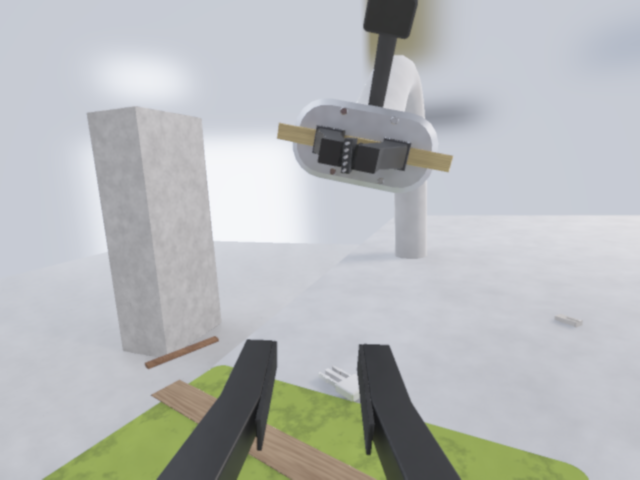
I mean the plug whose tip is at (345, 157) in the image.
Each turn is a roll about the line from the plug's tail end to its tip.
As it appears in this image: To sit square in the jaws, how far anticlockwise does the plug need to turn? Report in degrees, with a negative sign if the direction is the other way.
-5
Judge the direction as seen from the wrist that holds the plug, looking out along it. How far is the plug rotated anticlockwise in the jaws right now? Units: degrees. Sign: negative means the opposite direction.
-5
